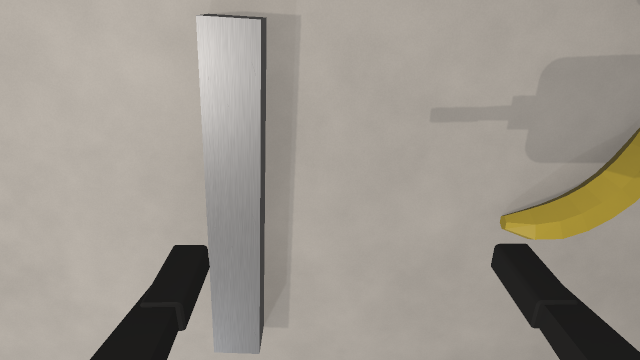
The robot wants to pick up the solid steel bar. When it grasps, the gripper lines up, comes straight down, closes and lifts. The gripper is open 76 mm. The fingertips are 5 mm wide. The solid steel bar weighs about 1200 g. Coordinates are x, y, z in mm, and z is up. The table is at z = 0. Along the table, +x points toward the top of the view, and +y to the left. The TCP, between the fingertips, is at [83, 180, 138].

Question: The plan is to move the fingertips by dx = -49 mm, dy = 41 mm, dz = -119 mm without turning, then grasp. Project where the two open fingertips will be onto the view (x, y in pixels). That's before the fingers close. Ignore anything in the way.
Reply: [195, 211] and [326, 211]

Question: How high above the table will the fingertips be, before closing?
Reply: 20 mm

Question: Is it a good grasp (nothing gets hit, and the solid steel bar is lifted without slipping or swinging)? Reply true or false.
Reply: true
